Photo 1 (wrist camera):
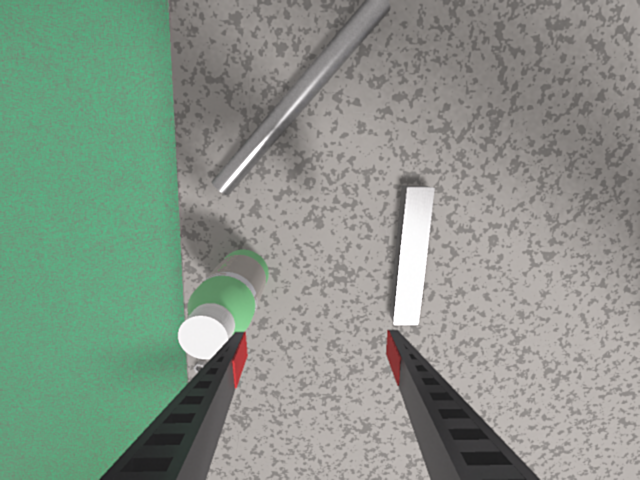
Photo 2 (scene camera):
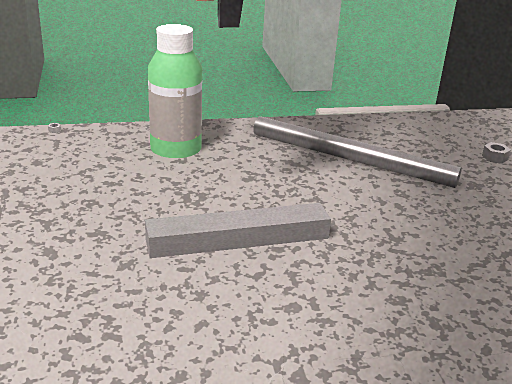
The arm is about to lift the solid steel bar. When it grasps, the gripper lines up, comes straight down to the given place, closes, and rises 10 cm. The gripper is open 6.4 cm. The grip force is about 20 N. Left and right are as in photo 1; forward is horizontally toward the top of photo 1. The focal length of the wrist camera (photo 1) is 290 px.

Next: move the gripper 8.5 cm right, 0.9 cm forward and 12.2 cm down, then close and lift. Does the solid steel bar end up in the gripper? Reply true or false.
true

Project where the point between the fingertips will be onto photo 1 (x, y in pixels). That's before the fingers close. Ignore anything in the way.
(414, 247)

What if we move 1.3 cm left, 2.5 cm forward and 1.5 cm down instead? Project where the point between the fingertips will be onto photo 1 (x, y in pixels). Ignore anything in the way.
(290, 279)

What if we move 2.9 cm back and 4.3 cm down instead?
(316, 341)

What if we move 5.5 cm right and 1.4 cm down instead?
(425, 325)

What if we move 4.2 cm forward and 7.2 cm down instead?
(316, 222)

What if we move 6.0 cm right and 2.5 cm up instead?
(475, 380)

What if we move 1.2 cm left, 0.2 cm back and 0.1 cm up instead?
(291, 349)

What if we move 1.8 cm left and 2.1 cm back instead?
(279, 381)

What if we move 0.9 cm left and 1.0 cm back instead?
(297, 361)
